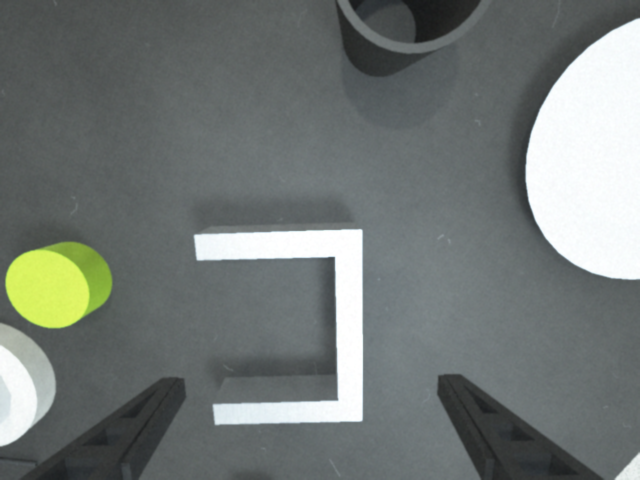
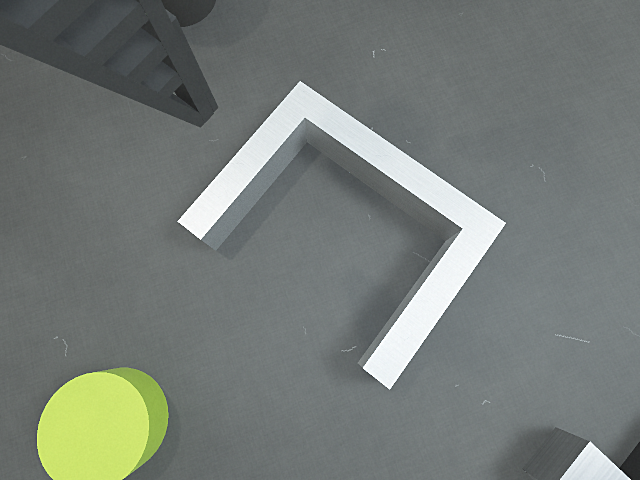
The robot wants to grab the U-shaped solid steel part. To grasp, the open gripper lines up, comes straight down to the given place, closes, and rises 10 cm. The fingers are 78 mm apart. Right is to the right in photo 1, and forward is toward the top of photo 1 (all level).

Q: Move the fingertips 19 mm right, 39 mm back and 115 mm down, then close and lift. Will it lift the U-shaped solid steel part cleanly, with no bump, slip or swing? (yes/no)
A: yes

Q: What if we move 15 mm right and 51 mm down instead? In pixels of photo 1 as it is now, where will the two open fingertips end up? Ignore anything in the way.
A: (261, 315) and (430, 313)

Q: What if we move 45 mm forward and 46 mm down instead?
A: (219, 221) and (407, 218)

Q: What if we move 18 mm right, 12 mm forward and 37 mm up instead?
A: (197, 451) and (597, 447)
